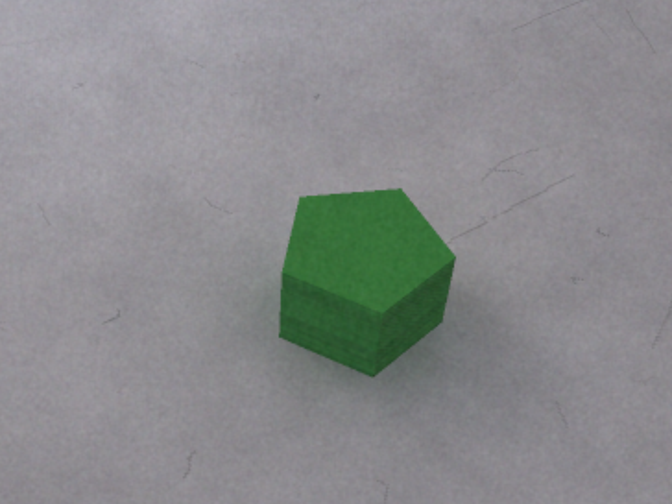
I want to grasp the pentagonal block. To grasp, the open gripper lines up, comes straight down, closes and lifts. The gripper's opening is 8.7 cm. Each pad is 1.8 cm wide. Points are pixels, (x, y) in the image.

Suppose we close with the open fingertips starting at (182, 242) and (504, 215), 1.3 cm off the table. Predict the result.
It's held firmly, and lifts cleanly.
